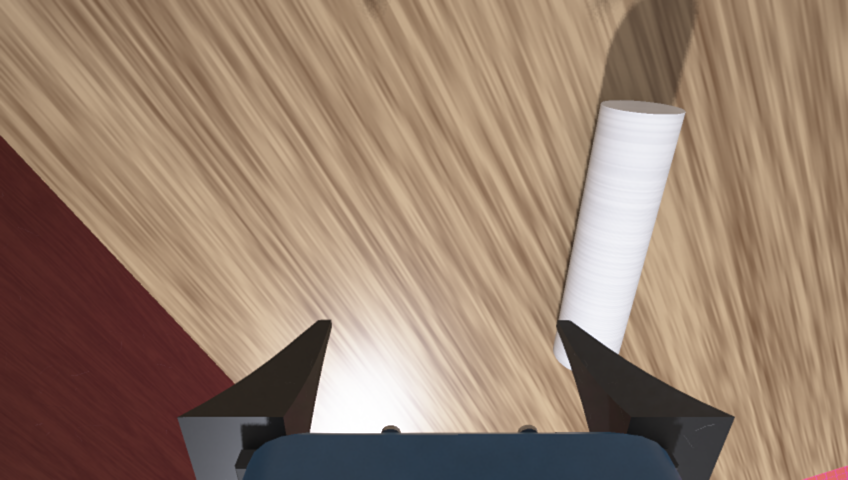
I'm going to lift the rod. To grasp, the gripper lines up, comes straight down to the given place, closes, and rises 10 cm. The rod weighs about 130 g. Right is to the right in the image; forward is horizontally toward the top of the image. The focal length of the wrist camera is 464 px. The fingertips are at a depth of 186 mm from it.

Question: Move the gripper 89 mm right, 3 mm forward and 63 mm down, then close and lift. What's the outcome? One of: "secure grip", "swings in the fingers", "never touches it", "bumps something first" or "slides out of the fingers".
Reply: secure grip
